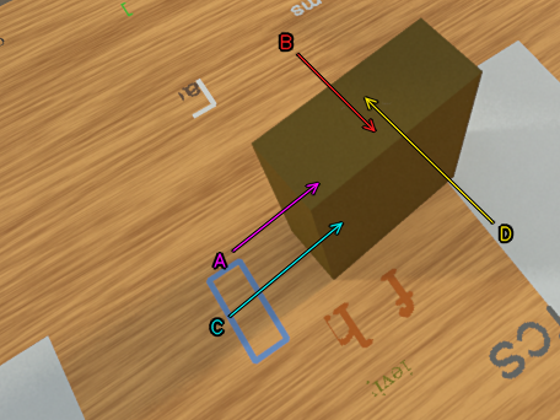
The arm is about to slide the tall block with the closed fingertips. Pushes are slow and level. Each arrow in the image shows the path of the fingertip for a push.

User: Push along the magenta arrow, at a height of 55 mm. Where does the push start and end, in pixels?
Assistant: From [233, 250] to [317, 183]

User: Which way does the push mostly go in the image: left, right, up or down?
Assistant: right

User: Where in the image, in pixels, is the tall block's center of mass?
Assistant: [372, 163]

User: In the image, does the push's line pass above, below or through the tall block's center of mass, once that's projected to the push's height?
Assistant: Through it

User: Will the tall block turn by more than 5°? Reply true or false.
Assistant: false
